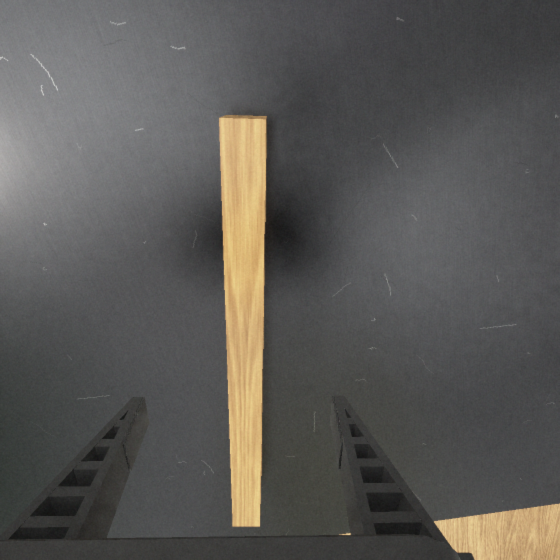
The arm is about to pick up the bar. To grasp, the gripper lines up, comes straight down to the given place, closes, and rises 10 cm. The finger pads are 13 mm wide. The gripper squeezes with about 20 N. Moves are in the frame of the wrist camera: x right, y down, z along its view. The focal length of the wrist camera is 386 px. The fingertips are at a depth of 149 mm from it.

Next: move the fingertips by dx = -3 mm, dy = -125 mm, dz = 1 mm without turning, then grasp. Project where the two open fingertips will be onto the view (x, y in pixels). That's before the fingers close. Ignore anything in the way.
(139, 88) and (321, 89)

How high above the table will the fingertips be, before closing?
11 mm

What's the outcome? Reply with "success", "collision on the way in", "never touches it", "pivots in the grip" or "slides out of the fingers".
never touches it
